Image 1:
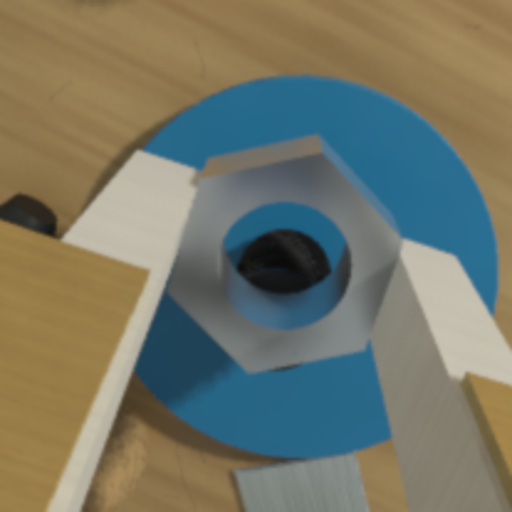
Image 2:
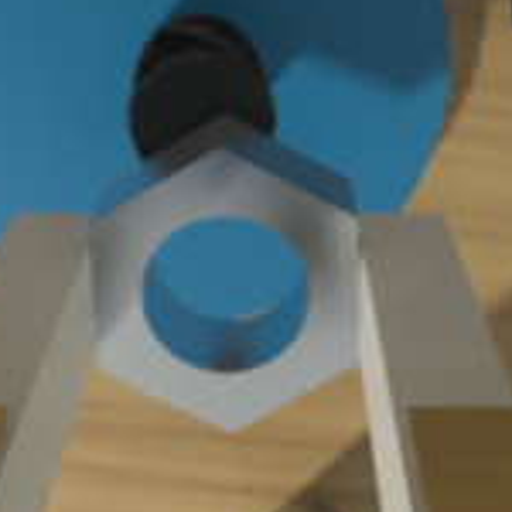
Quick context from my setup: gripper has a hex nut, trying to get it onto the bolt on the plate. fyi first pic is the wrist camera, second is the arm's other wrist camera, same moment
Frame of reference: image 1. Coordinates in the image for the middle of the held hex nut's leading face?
(284, 236)
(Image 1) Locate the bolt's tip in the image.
(273, 321)
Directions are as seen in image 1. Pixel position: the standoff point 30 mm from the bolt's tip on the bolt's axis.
(258, 389)
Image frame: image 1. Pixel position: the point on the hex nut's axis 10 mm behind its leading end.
(284, 253)
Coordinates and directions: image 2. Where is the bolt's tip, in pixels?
(202, 124)
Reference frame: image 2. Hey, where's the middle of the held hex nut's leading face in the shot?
(229, 248)
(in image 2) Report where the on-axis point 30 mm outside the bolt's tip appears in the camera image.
(206, 192)
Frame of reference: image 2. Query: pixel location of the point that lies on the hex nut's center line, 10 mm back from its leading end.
(227, 275)
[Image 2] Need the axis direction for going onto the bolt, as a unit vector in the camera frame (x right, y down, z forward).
[-0.07, -0.33, 0.94]
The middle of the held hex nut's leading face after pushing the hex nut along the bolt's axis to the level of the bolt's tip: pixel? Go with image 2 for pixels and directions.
(229, 240)
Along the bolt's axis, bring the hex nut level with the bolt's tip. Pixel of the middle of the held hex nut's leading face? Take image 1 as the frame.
(285, 232)
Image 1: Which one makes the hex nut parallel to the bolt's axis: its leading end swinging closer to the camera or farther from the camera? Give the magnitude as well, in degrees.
0.5° farther
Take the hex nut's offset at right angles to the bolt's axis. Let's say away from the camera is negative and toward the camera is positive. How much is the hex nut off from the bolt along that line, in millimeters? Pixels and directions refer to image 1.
+16.4 mm
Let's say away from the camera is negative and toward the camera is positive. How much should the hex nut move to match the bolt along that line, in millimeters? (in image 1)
-16.4 mm
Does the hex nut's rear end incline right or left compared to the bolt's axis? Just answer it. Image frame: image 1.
Right
